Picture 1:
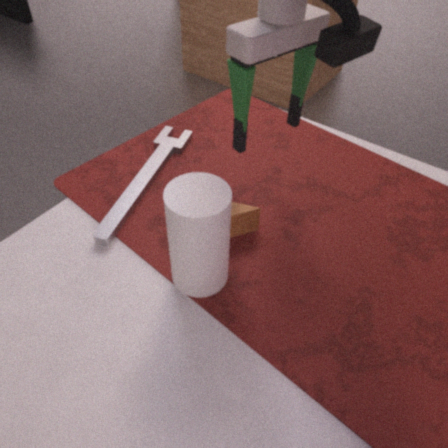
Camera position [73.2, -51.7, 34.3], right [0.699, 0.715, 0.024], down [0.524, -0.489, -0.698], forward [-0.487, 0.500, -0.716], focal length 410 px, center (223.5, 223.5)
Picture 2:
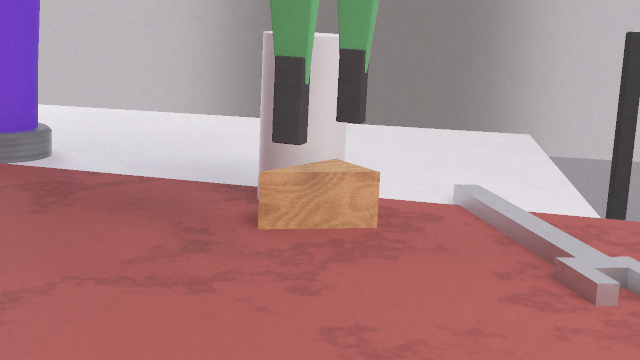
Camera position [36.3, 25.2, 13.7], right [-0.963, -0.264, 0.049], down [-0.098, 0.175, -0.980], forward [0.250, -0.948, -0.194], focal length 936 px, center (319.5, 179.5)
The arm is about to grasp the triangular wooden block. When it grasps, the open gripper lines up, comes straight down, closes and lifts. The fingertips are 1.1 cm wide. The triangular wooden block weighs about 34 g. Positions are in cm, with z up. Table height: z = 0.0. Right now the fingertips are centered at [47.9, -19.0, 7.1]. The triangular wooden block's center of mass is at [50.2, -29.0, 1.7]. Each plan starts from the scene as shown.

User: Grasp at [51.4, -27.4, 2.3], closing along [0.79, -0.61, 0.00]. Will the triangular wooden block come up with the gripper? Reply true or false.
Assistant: true

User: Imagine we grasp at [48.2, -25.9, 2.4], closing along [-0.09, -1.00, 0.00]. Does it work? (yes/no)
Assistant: no

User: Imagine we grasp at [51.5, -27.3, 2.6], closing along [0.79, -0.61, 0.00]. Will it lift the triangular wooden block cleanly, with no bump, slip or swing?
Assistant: Yes.
